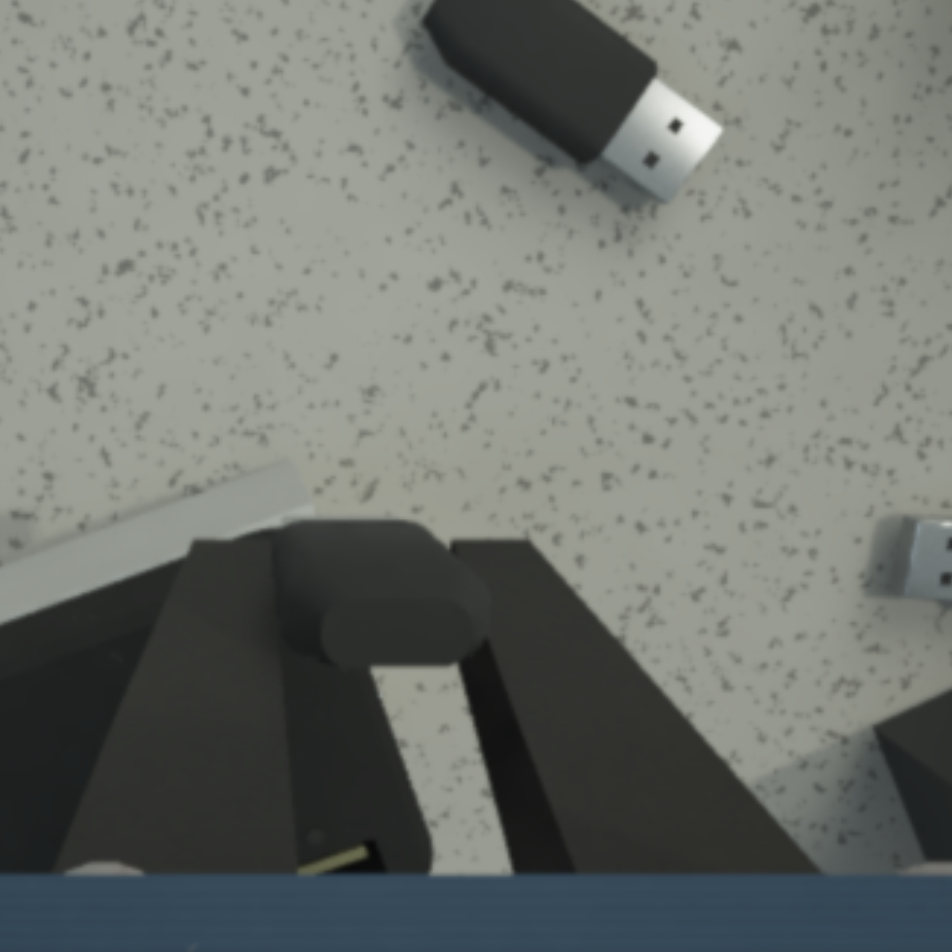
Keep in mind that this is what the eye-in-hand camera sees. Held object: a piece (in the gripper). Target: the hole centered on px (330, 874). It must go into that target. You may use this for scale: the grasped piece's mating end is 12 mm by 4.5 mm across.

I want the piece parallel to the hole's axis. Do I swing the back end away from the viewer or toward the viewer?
away
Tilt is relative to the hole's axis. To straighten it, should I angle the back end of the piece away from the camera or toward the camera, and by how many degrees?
Away from the camera, 5 degrees
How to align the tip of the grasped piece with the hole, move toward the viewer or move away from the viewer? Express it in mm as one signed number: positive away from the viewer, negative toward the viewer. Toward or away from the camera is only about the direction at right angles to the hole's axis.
42
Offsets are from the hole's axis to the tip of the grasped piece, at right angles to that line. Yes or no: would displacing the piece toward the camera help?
No
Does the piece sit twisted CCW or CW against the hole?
It sits twisted 20° CW.
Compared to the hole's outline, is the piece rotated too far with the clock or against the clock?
with
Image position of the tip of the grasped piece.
(340, 537)
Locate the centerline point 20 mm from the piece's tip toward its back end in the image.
(362, 574)
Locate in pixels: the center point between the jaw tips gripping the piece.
(357, 573)
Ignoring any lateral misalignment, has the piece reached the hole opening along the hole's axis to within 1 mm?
no
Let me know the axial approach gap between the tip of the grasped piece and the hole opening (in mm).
9
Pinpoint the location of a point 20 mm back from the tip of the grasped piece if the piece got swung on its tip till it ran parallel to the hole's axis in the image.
(369, 594)
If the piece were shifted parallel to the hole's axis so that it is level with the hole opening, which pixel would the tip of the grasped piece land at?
(329, 516)
